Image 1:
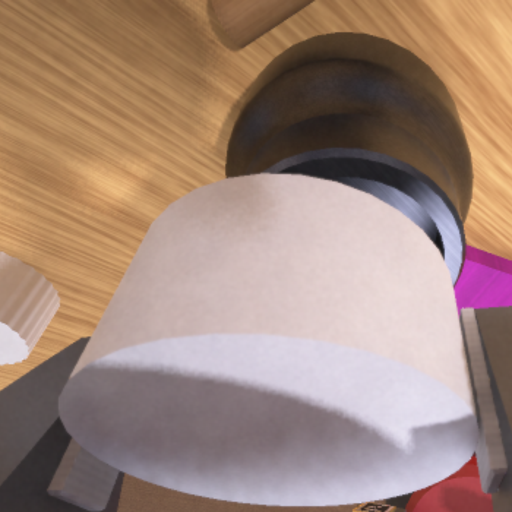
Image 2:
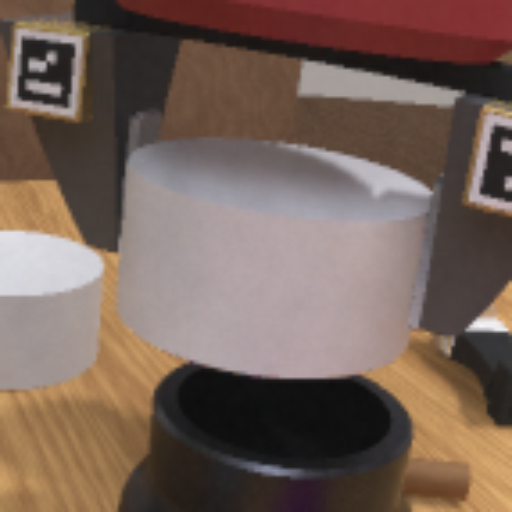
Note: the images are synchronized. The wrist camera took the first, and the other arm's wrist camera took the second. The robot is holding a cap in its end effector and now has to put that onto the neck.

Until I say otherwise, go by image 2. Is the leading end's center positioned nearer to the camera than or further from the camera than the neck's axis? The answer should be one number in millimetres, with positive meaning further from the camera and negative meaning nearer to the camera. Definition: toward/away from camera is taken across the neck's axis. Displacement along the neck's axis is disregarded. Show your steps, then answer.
Image 2: leading end at [263, 314], neck at [284, 404]
Image 1: leading end at [304, 314], neck at [348, 267]
Let g be the gap along the axis, d the offset away from image 2's camera, and s the offset to the right in image 2
s ≈ -6.7 mm
In image 2 it looks 16.8 mm out along the axis: 0.9 g + 0.44 d + 0.01 s = 16.8
In image 1 it looks 9.6 mm out along the axis: 0.66 g - 0.66 d - 0.34 s = 9.6
Solving: g = 16.2 mm, d = 5.1 mm
=> +5.1
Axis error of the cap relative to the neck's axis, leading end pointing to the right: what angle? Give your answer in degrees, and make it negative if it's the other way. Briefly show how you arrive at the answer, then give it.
Leading end at [263, 314]
20 mm back along its center line: [276, 218]
If it were straight, that would be at [276, 218]
The difference has a component of 0.0 px to the right
At about 5.21 px/mm, that's 0.0 / 5.21 = 0.0 mm
Its rear end leans asin(0.0 / 20) = 0° that way
=> 0
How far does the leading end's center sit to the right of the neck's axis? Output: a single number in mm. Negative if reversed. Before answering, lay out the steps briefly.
Leading end at [263, 314], neck at [284, 404]
Gap along the axis ≈ 16.2 mm
Pushed straight on, it lands at [253, 388]
Its miss has a component of 33.1 px to the left
Scale that way ≈ 4.92 px/mm
Offset = 33.1 / 4.92 = 6.7 mm
=> -6.7
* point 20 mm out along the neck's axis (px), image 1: [346, 336]
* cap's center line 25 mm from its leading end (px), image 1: [289, 431]
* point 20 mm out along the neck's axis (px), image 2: [298, 311]
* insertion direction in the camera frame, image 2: [-0.18, 0.90, 0.40]
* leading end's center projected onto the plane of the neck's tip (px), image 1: [311, 260]
